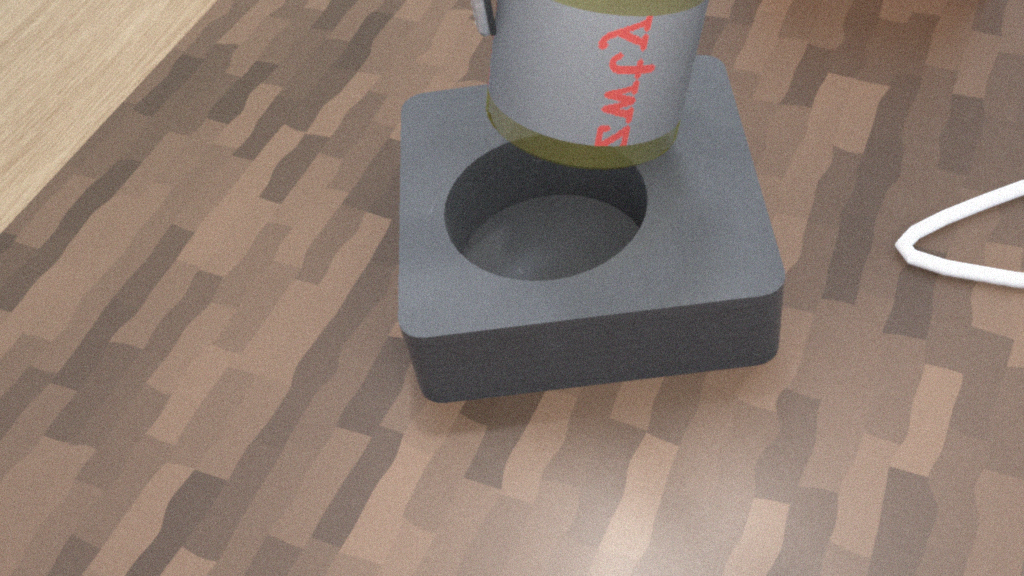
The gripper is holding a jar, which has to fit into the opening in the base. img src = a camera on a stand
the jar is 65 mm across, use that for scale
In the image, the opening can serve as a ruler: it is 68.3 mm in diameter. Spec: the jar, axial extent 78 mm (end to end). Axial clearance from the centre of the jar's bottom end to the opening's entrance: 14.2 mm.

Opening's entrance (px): (544, 203)
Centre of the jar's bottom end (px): (581, 120)
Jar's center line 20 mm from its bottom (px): (590, 66)
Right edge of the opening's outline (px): (646, 190)
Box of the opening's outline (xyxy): [444, 134, 647, 280]
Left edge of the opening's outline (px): (444, 216)
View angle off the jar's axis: 61°
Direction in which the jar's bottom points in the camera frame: [-0.11, 0.78, 0.62]
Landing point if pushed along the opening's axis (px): (584, 151)
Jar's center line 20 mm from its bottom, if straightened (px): (576, 73)
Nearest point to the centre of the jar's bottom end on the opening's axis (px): (540, 172)
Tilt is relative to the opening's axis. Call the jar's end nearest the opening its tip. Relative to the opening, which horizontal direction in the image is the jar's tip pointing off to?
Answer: Left
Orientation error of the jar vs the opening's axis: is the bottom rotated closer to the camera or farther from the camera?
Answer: Closer
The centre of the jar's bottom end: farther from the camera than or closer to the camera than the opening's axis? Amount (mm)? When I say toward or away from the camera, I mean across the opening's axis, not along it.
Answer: 22.7 mm farther
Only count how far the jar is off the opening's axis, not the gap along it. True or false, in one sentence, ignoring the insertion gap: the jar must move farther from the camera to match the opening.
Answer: False, it must not move farther from the camera.
